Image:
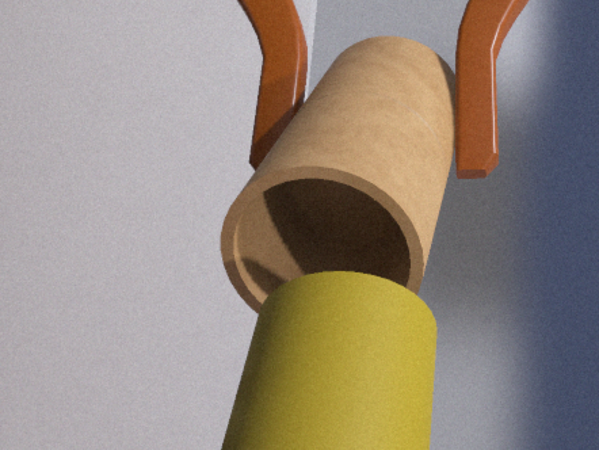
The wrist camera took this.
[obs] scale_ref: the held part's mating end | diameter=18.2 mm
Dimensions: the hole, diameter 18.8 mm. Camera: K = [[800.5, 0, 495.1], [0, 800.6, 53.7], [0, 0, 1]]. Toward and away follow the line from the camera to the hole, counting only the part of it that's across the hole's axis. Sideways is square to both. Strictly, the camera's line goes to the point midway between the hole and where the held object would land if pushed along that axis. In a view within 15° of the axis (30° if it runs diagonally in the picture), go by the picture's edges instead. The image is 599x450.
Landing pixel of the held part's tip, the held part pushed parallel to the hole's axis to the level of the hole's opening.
(357, 303)
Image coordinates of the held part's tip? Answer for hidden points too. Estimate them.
(348, 328)
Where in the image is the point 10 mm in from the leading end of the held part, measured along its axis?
(332, 422)
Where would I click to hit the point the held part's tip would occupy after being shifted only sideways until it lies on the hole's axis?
(310, 281)
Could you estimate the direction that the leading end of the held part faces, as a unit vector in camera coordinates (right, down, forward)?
[0.00, -0.59, 0.81]
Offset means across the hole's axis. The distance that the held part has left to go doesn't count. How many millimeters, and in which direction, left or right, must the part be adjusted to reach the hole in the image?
5 mm, left
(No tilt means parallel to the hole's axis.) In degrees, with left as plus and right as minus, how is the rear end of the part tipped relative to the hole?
-9°
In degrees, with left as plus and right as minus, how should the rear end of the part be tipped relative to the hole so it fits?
+9°
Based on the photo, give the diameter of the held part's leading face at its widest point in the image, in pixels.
179
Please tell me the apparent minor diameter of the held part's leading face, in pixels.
107
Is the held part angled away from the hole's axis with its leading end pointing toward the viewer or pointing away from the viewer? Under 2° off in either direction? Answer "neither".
toward
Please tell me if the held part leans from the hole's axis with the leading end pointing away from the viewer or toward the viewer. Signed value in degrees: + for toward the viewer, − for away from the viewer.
13
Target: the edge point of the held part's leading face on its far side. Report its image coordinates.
(324, 376)
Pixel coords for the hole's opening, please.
(321, 257)
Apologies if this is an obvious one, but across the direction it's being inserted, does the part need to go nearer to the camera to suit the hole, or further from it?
nearer
